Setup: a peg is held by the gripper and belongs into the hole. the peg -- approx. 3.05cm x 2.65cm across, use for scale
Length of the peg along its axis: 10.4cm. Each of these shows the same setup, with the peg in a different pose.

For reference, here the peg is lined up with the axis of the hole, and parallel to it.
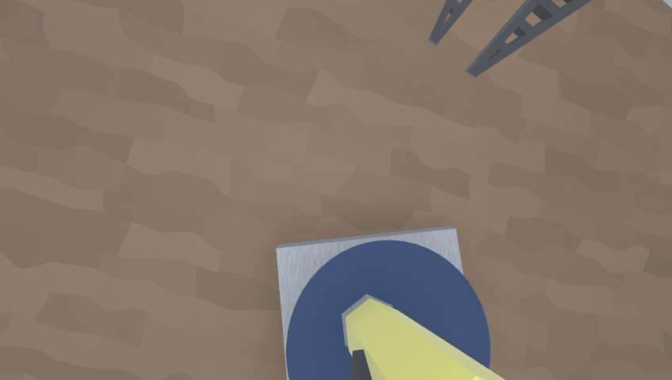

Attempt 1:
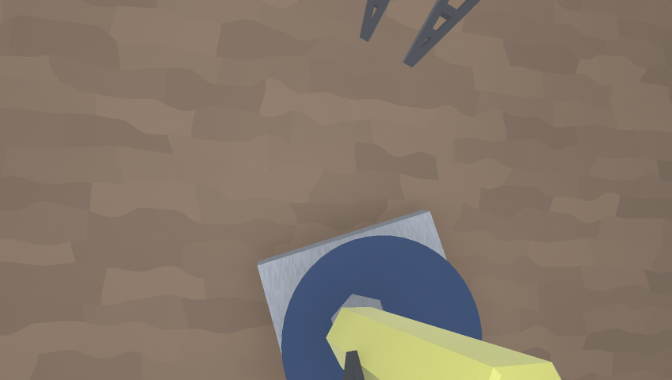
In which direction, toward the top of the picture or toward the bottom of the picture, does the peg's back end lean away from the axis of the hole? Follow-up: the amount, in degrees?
up, 3 deg
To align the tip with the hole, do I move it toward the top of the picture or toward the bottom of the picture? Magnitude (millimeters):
up, 2.7 mm
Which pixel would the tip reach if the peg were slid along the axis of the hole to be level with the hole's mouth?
[352, 330]
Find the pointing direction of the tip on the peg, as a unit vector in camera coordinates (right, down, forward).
[-0.29, 0.21, 0.93]

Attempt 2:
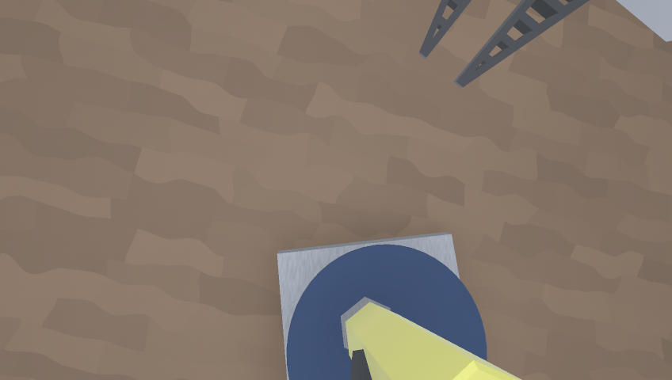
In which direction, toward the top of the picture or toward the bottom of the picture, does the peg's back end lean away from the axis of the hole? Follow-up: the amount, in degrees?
0 deg
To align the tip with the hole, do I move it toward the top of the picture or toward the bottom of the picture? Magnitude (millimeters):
up, 0.4 mm
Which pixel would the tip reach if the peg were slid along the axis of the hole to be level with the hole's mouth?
[368, 329]
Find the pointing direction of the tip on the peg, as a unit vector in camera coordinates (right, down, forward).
[-0.11, 0.21, 0.97]

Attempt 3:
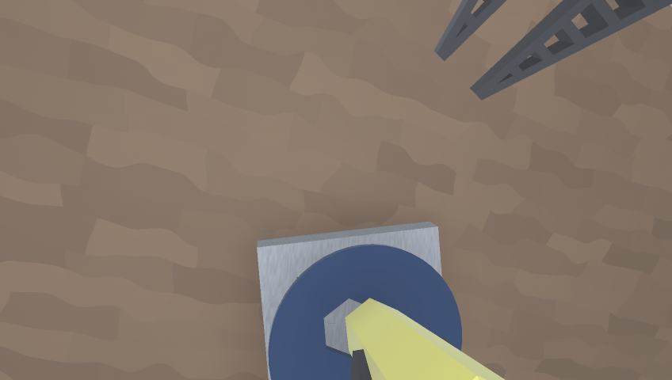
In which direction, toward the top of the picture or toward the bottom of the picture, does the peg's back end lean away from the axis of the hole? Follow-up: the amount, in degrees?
up, 10 deg
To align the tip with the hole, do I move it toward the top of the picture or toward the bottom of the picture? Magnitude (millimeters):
down, 4.1 mm
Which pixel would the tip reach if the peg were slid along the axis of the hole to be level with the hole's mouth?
[366, 320]
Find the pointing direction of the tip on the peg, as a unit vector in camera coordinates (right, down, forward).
[-0.11, 0.16, 0.98]

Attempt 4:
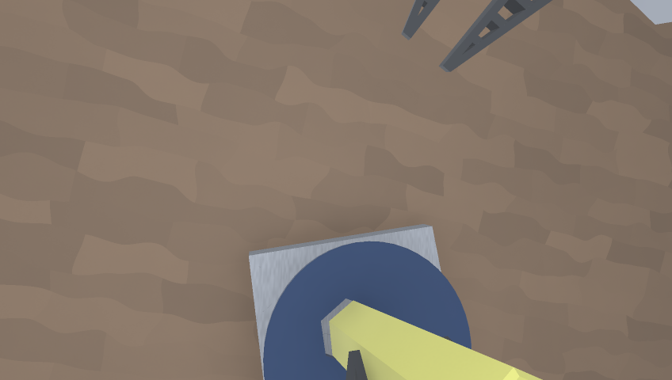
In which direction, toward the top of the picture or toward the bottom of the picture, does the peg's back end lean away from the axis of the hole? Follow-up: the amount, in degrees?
up, 1 deg
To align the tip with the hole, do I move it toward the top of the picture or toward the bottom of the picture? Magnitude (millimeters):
down, 0.2 mm
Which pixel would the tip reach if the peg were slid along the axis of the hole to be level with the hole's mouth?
[355, 331]
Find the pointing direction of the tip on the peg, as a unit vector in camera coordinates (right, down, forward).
[-0.28, 0.17, 0.94]

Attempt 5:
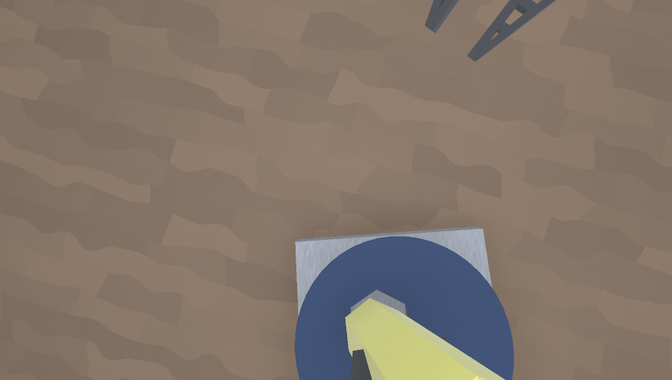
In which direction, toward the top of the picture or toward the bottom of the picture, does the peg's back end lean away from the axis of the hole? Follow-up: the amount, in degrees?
down, 2 deg
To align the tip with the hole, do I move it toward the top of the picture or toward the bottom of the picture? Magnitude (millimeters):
up, 2.5 mm
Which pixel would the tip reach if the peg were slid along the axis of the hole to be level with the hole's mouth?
[372, 328]
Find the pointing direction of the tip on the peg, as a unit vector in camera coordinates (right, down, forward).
[-0.11, 0.16, 0.98]

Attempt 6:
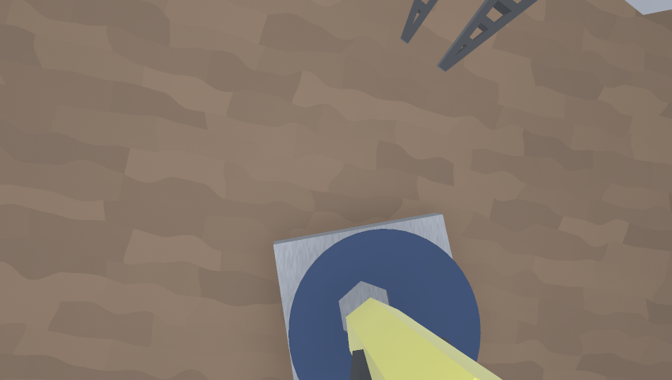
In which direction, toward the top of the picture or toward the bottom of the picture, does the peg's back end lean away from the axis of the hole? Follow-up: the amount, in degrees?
0 deg
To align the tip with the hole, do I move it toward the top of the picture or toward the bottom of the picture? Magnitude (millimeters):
up, 5.5 mm
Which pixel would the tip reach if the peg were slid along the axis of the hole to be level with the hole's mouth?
[367, 321]
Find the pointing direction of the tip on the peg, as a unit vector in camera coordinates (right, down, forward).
[-0.11, 0.16, 0.98]

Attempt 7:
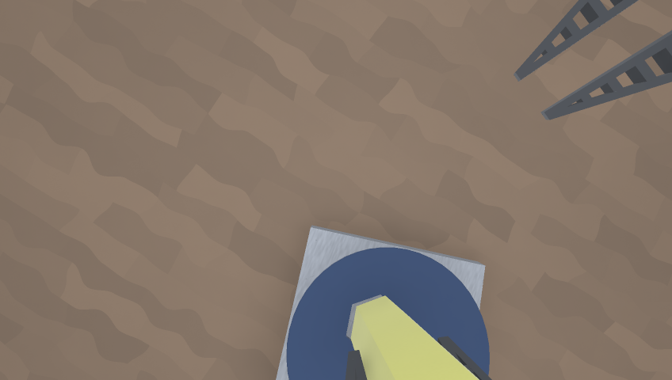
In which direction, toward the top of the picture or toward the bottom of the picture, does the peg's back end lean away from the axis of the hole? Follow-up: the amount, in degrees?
down, 2 deg
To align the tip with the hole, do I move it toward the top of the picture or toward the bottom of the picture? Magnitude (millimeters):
down, 2.0 mm
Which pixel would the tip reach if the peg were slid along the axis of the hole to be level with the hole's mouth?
[375, 321]
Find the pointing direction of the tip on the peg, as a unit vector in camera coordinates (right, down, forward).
[-0.05, 0.13, 0.99]
